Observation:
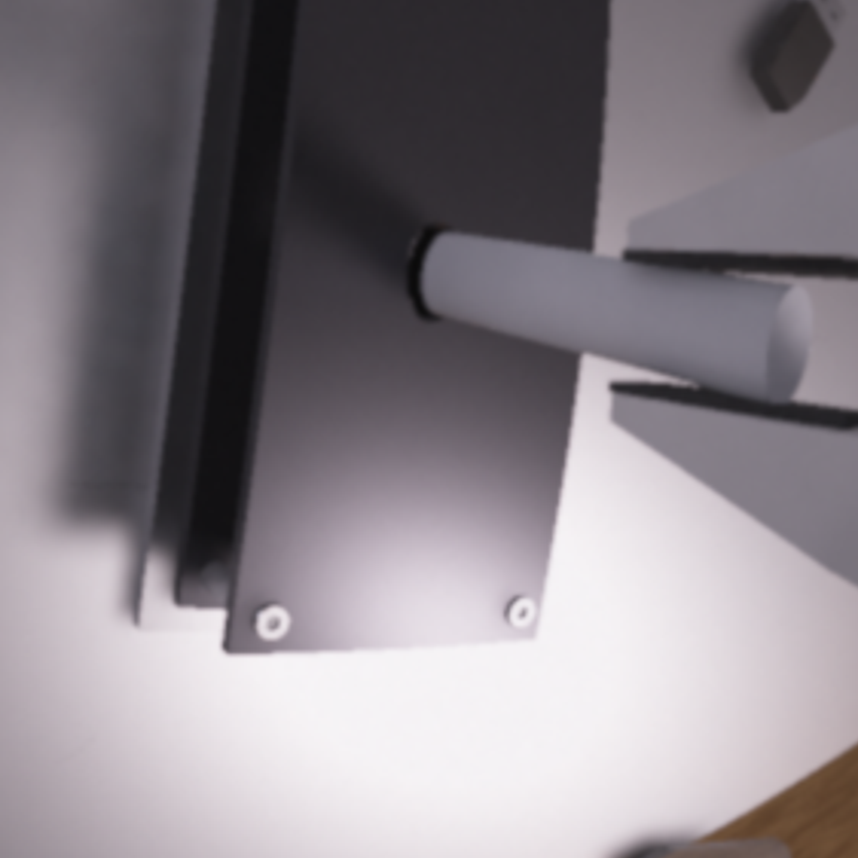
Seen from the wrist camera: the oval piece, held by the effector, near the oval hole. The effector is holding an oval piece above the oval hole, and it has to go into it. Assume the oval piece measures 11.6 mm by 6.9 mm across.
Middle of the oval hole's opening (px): x=434, y=272
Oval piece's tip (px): x=444, y=273
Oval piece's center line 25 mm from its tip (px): x=554, y=296
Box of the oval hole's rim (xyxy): [409, 226, 459, 318]
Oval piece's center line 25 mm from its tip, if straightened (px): x=556, y=279
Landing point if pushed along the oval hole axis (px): x=434, y=273
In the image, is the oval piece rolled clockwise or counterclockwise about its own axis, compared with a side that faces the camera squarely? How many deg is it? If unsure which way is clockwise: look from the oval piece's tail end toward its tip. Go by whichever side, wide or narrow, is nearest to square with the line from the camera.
Counterclockwise, 4°
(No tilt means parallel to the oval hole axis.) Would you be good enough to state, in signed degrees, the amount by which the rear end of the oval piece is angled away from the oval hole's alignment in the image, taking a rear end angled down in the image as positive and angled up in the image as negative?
+5°
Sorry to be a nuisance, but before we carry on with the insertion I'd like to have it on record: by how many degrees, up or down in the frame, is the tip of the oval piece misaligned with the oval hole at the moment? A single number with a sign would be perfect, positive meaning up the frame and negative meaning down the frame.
+5°
